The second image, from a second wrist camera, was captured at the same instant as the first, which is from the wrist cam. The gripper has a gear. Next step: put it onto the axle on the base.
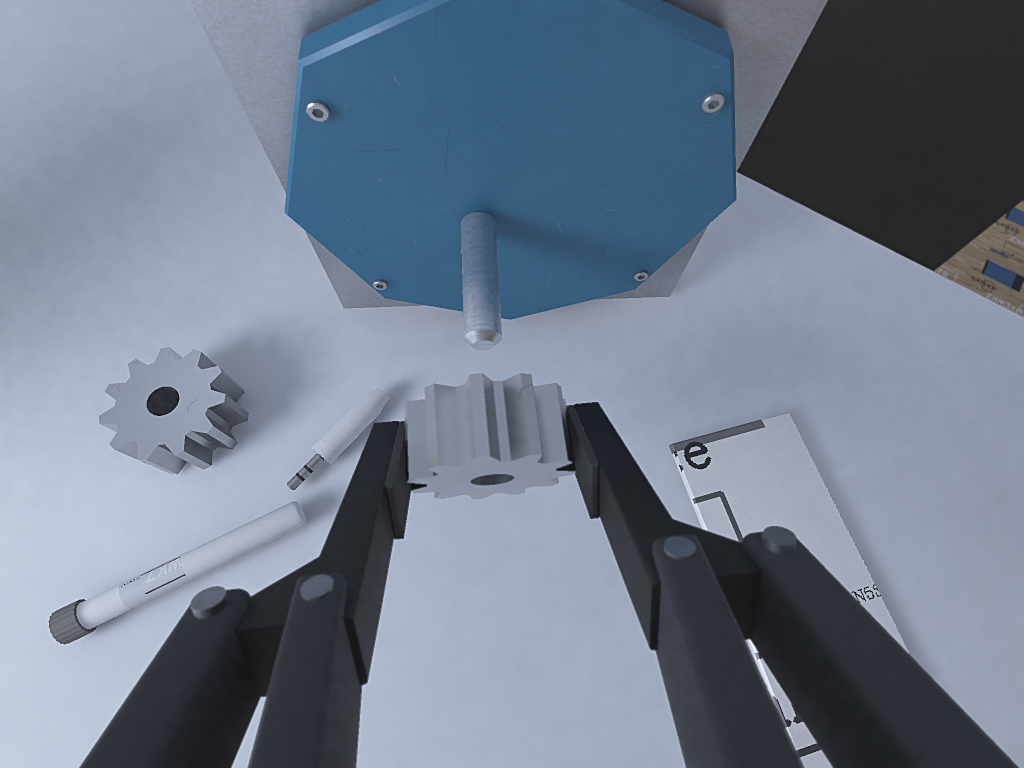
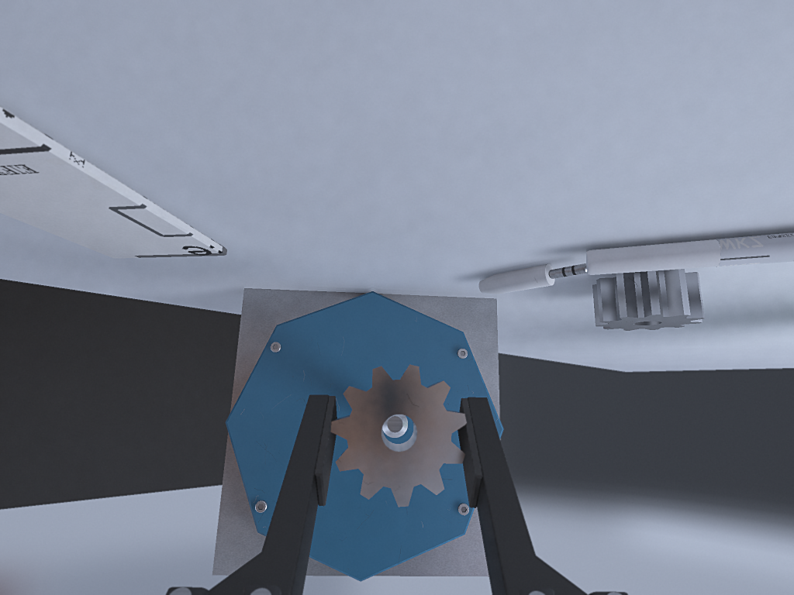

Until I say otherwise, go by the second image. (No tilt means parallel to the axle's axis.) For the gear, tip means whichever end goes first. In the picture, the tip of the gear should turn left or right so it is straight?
left

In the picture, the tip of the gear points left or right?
right

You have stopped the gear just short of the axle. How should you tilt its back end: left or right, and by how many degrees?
Right, 3°
